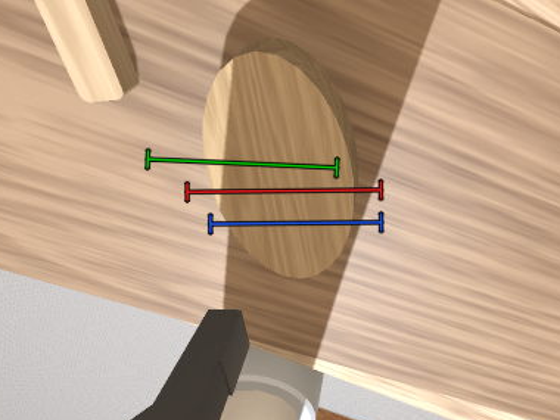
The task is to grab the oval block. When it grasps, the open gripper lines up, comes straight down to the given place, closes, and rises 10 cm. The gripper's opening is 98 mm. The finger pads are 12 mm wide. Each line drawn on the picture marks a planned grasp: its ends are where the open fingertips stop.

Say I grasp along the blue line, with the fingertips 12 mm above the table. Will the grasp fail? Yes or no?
No
